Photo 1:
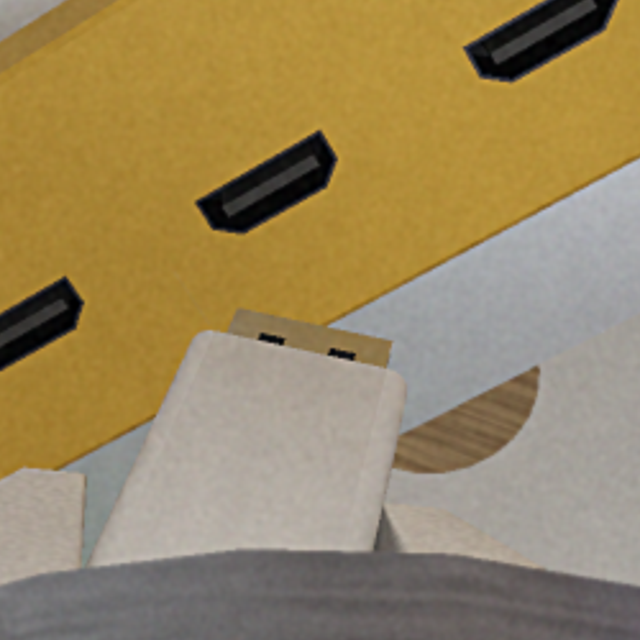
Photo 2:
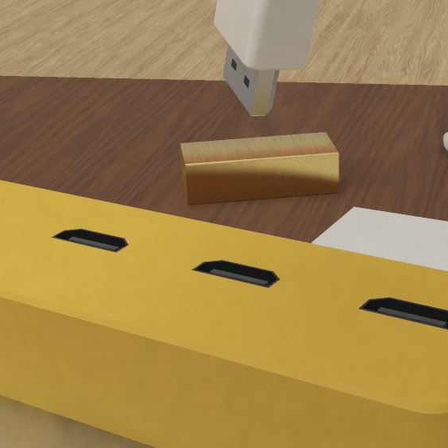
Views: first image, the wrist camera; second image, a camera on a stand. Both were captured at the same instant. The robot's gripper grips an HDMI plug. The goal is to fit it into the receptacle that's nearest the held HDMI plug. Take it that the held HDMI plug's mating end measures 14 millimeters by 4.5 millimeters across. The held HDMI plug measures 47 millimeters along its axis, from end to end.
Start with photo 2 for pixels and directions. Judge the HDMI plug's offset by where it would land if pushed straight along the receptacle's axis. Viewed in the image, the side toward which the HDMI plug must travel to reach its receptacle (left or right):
Left

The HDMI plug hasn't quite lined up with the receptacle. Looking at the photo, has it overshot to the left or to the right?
It has overshot to the right.

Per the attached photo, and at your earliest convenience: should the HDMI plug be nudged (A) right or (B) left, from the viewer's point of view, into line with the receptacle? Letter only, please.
B

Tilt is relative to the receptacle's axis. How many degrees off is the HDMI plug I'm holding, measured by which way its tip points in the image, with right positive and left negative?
-12°

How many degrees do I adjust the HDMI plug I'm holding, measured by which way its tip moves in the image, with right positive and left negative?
12°

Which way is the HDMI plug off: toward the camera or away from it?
Away from the camera, 3.8 mm.

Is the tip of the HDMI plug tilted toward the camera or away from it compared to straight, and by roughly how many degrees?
Away from the camera, 10°

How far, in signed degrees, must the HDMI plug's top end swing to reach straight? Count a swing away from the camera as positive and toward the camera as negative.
+10°

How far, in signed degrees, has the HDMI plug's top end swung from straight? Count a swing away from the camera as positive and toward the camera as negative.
-10°

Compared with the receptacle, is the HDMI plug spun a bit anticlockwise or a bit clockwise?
clockwise

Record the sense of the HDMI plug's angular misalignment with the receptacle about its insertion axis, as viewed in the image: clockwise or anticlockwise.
clockwise
